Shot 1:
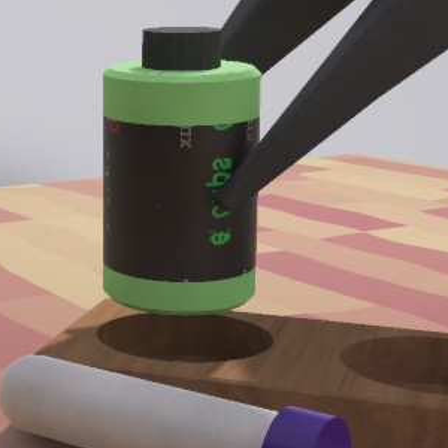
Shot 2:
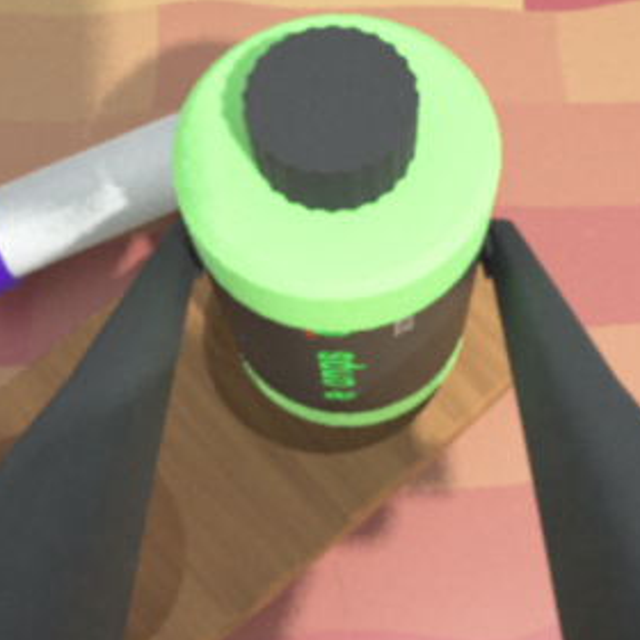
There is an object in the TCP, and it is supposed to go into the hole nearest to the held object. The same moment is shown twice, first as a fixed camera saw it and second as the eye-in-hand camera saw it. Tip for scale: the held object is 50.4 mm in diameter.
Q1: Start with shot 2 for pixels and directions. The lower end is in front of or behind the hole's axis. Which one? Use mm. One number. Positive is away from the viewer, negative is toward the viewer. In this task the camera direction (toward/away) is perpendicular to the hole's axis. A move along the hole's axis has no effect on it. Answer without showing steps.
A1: -0.9
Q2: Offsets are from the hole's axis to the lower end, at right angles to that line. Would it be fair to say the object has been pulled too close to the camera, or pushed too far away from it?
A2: pulled
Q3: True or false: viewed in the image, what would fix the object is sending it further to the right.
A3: False
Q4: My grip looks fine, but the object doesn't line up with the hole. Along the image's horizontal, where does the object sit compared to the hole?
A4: To the right of it.
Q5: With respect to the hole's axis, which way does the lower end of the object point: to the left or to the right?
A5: Right
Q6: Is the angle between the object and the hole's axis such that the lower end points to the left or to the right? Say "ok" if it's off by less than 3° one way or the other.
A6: ok
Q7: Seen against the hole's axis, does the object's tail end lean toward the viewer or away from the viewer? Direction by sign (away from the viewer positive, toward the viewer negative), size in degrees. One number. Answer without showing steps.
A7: 2
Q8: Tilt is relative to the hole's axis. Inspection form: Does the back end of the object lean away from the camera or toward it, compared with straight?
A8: The back end leans 2° away from the camera.
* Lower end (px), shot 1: (178, 293)
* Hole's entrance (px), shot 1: (184, 335)
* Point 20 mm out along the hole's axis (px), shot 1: (185, 276)
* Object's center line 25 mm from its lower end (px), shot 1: (179, 221)
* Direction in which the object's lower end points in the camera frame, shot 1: [0.02, 0.98, 0.19]
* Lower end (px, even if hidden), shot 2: (348, 316)
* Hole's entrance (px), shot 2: (326, 331)
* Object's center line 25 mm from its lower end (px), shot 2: (345, 272)
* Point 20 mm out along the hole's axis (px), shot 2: (325, 302)
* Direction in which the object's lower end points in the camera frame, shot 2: [0.03, 0.45, 0.89]
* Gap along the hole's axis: 13.0 mm
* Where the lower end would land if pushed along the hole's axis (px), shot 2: (348, 334)
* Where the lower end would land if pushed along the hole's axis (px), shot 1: (177, 331)
